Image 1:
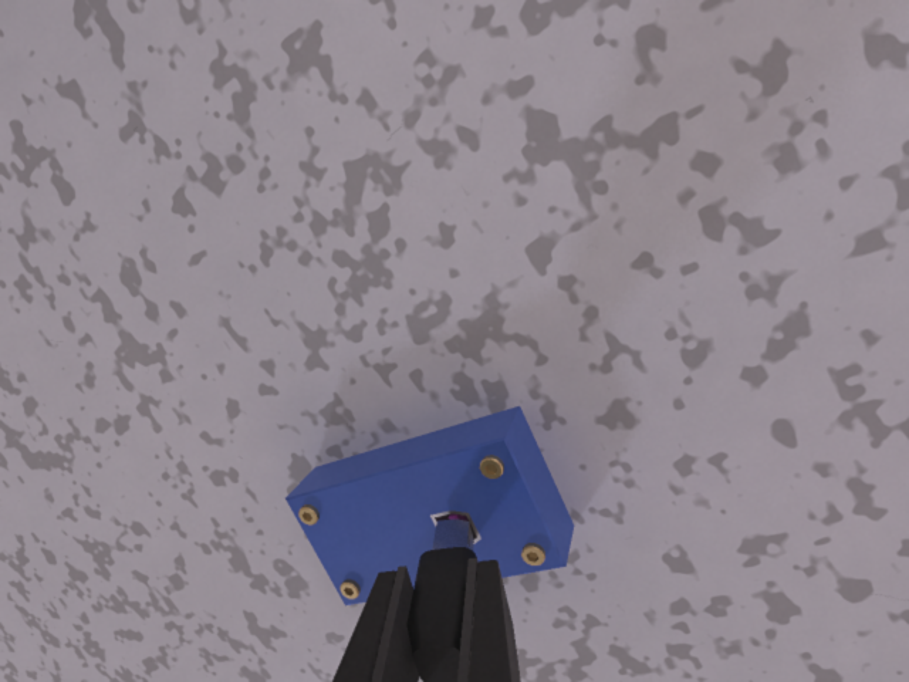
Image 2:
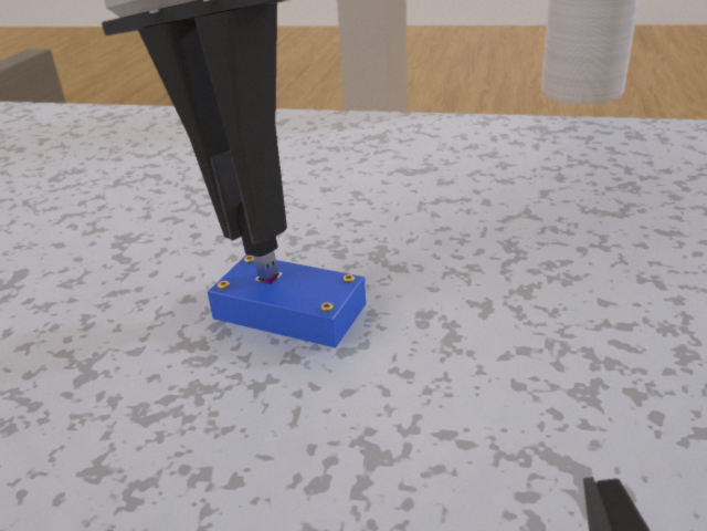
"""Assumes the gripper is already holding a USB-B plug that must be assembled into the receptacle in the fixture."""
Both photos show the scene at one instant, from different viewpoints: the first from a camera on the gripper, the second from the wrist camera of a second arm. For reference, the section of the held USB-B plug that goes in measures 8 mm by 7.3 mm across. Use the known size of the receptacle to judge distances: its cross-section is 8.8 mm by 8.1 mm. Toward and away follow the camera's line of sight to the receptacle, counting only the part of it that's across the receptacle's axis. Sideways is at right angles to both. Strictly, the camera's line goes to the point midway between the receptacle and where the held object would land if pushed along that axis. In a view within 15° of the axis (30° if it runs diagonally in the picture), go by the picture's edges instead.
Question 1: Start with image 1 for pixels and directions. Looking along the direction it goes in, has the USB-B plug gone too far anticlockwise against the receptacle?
No
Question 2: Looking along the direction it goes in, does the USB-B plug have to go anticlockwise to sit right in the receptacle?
Yes
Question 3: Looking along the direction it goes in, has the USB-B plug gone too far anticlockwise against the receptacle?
No
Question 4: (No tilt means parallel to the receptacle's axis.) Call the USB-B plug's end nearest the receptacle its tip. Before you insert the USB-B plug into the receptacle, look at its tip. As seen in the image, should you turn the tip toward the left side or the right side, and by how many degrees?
The right side, 12.2 degrees
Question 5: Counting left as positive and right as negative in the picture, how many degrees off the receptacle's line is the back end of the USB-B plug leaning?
-12.2°
